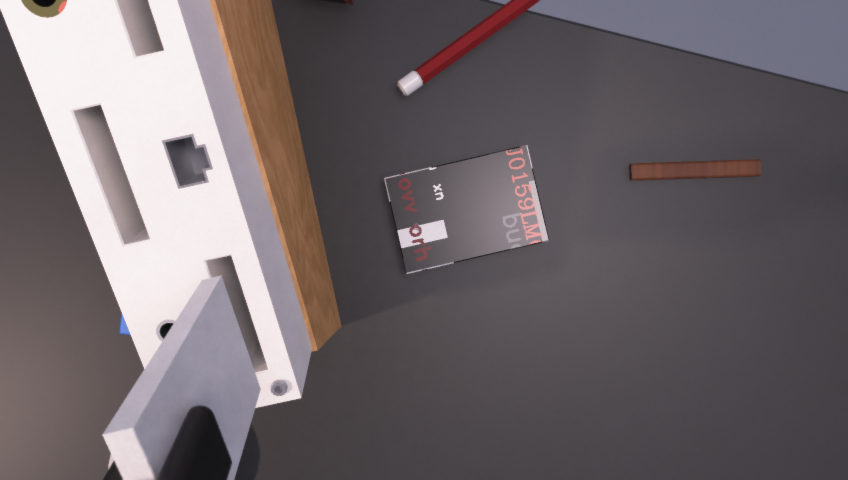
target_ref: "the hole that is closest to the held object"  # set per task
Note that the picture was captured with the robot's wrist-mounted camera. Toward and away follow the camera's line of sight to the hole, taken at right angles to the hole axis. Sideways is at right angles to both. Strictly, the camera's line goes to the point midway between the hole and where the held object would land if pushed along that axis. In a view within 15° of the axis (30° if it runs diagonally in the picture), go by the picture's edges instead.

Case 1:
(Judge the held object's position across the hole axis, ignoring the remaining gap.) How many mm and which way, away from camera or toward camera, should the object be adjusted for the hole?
2 mm away from the camera.
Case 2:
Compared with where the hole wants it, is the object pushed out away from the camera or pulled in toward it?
Pulled in
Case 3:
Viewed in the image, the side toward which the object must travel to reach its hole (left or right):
Left
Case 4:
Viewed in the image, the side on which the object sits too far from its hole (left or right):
Right
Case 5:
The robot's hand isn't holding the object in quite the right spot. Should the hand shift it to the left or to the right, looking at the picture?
It should shift it to the left.
